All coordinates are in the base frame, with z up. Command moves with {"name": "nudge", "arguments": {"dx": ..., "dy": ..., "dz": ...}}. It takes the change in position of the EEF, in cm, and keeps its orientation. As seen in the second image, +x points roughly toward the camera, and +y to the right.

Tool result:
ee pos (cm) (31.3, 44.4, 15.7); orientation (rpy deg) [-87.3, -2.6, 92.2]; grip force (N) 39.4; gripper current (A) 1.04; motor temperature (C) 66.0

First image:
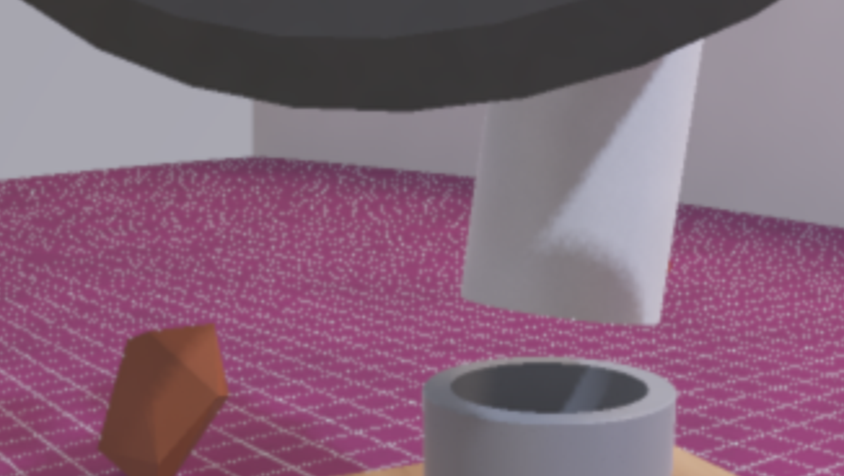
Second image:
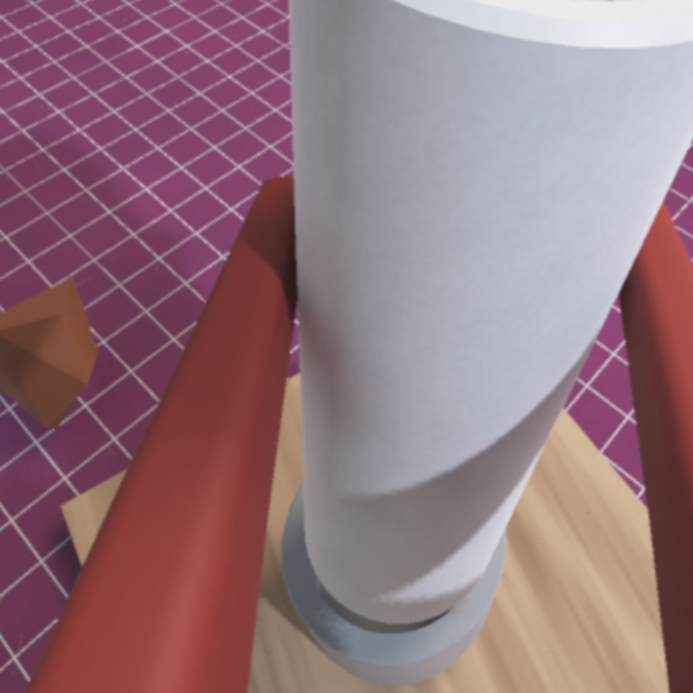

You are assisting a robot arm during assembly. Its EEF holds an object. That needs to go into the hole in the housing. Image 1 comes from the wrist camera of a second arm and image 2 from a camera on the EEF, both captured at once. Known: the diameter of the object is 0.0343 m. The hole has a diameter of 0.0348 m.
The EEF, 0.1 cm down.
{"name": "nudge", "arguments": {"dx": 0.0, "dy": 0.0, "dz": -0.1}}
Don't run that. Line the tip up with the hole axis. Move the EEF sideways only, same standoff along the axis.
{"name": "nudge", "arguments": {"dx": -0.1, "dy": -0.2, "dz": 0.0}}
